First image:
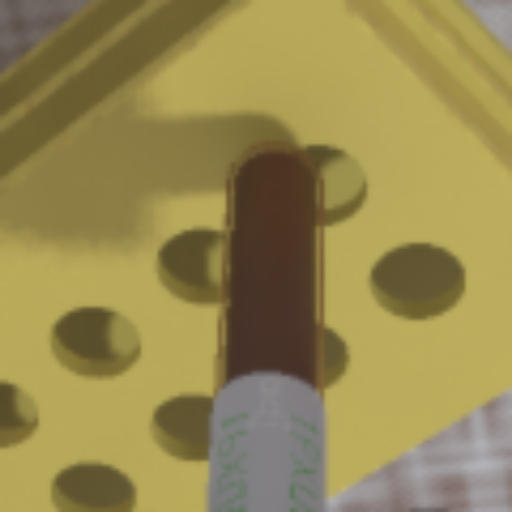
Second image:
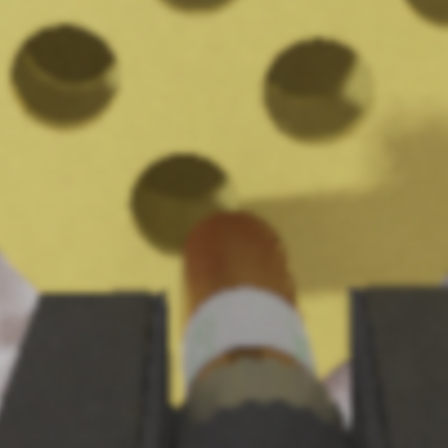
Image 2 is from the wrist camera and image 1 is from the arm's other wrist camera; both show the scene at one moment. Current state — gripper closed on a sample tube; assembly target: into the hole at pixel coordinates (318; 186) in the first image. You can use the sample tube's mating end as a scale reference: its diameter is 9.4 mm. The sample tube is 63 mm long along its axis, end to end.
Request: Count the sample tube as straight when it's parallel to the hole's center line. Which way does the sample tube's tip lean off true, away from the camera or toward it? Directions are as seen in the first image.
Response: Toward
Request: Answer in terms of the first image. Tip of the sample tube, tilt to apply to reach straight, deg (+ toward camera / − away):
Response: -6°
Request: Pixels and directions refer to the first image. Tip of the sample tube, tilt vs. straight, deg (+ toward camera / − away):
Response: 6°
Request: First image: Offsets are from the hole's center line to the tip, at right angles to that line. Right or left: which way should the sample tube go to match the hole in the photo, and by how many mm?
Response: Right, 4 mm
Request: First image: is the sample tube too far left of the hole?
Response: yes
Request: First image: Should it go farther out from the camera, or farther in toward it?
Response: Farther out from the camera, 4 mm.
